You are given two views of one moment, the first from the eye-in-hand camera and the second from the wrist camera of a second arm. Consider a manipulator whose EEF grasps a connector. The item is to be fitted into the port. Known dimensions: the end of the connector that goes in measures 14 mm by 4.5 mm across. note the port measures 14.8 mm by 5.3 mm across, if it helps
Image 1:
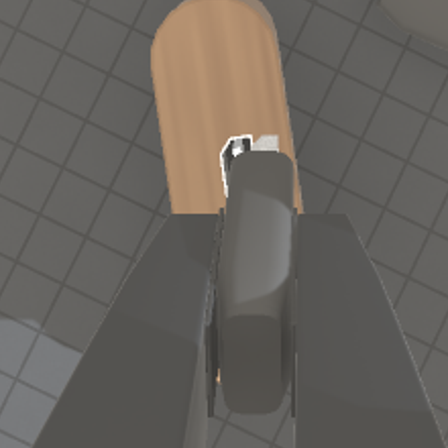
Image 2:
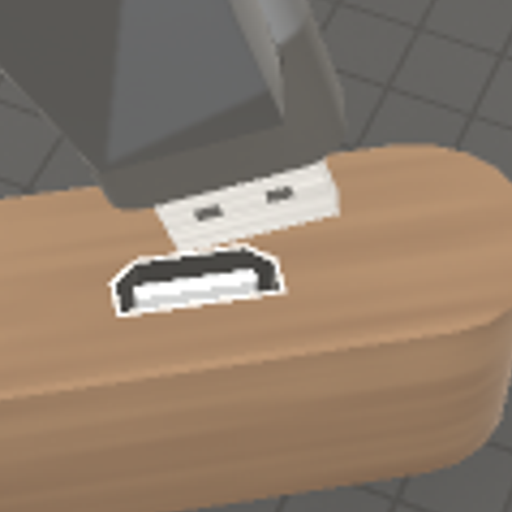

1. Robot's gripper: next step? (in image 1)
Tilt the connector's back end 20° toward the top of the picture, pivoting on its leading end. Twist it 8° anticlockwise, as seen from its back end. Shift the connector 4.4 mm to the left and 4.9 mm toward the bottom of the picture. Then push it straight in.
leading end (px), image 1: (264, 172)
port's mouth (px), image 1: (241, 180)
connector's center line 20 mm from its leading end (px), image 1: (259, 252)
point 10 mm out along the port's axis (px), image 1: (239, 196)
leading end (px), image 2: (258, 215)
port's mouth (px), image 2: (195, 278)
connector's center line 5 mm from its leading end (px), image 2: (239, 177)
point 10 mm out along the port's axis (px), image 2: (197, 207)
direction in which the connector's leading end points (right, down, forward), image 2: [0.33, 0.54, 0.78]
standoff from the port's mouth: 14.0 mm
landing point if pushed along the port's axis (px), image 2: (252, 315)
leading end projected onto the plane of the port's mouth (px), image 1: (265, 152)
